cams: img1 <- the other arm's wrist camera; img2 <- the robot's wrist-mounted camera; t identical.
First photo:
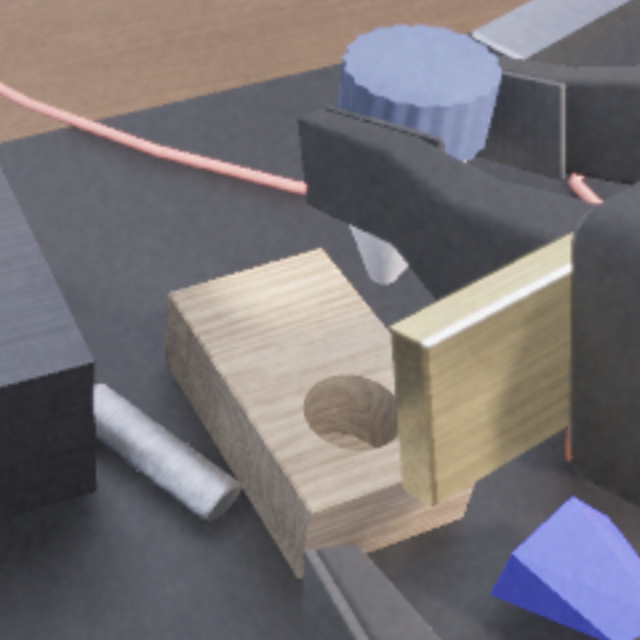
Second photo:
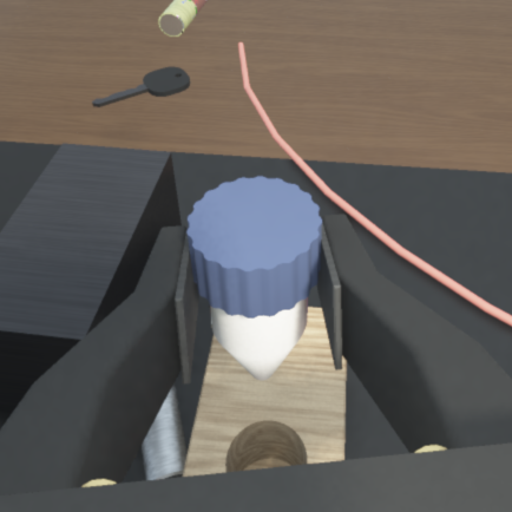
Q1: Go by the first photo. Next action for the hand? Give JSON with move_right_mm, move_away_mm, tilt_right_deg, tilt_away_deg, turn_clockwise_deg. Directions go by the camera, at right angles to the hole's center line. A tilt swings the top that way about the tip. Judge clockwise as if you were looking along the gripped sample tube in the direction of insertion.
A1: {"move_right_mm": 0.1, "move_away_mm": -0.4, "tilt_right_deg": 1, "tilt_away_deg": -1, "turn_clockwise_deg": 0}
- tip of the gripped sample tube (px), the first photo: [382, 275]
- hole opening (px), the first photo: [353, 411]
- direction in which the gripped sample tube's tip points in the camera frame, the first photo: [0.02, 0.73, 0.69]
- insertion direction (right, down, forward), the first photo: [0.01, 0.71, 0.71]
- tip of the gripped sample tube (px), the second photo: [262, 370]
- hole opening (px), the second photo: [266, 460]
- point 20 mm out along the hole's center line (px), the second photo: [264, 421]
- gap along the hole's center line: 42 mm
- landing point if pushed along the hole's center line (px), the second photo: [267, 459]
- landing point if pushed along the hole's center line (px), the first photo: [353, 410]
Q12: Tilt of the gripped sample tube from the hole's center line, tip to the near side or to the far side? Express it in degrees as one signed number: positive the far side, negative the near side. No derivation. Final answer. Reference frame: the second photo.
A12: -2
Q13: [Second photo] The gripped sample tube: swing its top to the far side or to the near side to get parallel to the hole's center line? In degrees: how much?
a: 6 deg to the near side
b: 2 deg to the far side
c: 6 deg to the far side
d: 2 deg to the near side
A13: d
